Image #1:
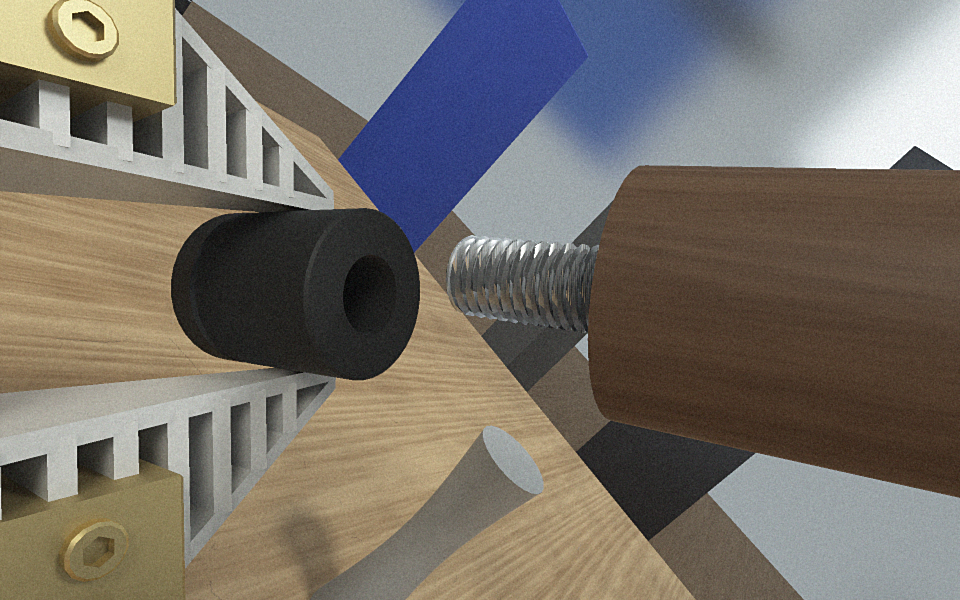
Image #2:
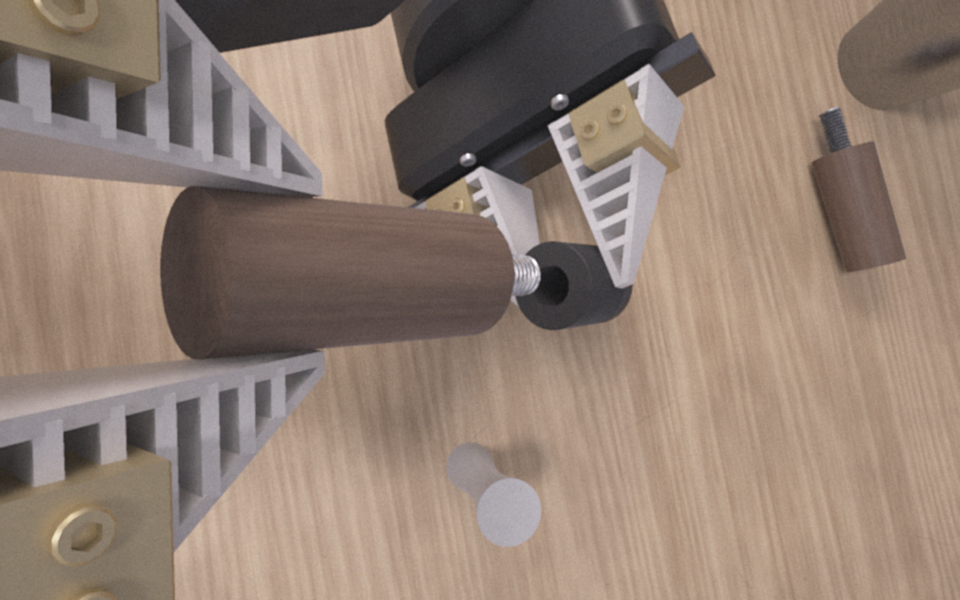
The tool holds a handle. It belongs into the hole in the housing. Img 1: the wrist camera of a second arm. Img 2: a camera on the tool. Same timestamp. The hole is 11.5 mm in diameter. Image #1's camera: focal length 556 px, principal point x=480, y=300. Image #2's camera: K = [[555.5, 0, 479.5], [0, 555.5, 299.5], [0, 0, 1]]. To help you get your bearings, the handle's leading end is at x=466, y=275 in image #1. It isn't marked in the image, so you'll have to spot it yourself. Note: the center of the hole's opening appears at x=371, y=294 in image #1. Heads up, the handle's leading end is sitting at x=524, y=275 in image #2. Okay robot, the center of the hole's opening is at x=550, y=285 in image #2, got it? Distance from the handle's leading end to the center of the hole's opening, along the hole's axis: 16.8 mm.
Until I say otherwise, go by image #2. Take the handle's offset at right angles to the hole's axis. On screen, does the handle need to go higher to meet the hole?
No
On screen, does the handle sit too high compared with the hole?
Yes
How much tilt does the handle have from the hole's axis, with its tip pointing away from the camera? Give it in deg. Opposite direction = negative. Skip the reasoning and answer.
-4
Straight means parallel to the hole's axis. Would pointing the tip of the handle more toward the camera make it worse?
Yes
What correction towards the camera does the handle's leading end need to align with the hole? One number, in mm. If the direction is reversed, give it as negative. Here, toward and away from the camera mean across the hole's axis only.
-2
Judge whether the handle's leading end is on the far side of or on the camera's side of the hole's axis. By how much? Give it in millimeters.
camera's side, 2 mm
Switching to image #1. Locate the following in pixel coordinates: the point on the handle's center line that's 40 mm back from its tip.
x=849, y=320
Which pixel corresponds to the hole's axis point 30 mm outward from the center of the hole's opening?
x=571, y=307
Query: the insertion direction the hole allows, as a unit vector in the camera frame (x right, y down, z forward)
[-0.87, -0.05, 0.49]
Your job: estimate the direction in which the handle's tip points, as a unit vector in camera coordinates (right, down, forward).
[-0.85, -0.12, 0.52]
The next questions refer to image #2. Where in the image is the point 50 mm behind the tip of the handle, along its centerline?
x=356, y=274
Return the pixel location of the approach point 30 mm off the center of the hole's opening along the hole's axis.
x=485, y=287
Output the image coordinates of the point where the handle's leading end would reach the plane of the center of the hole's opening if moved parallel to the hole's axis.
x=558, y=275
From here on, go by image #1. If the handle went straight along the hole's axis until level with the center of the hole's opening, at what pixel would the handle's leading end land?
x=363, y=271
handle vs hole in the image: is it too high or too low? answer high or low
high
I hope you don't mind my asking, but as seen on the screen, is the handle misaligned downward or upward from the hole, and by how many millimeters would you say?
Upward, 3 mm
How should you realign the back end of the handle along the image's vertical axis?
Tilt it up
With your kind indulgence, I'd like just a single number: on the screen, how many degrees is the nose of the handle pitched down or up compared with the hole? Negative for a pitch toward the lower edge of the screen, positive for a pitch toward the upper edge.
+4°
